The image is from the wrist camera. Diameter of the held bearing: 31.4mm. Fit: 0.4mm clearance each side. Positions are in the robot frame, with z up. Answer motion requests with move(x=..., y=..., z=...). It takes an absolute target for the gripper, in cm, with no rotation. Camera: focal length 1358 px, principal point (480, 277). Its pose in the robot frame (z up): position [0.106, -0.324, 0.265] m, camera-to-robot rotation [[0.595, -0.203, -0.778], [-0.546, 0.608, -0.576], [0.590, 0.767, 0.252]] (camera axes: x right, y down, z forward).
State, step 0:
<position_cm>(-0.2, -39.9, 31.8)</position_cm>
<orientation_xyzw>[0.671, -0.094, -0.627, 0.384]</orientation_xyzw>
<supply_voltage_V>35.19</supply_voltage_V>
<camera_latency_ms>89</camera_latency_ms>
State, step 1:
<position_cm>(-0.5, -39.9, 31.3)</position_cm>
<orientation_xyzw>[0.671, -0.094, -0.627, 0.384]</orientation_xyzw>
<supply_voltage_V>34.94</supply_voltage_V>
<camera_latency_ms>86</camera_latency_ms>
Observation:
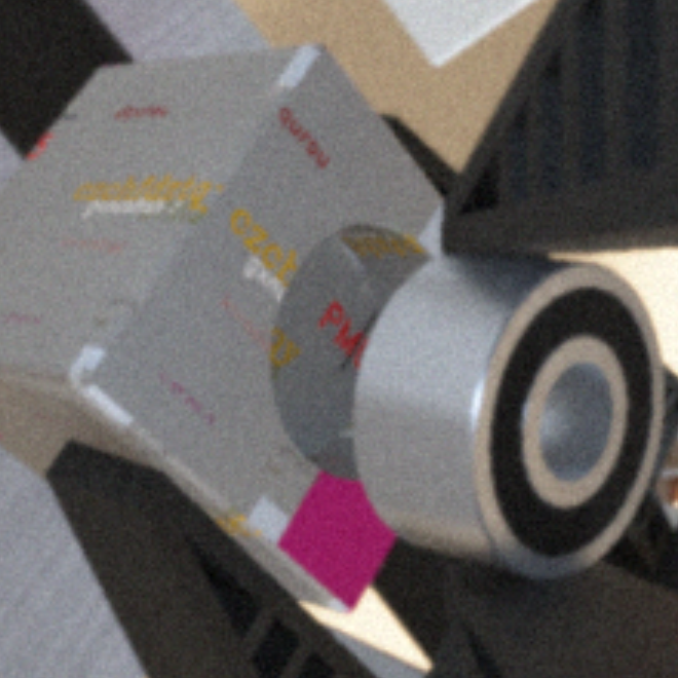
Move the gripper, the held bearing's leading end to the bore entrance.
move(x=-3.2, y=-41.0, z=31.0)
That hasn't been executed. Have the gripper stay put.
move(x=-0.5, y=-39.9, z=31.3)
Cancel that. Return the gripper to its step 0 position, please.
move(x=-0.2, y=-39.9, z=31.8)
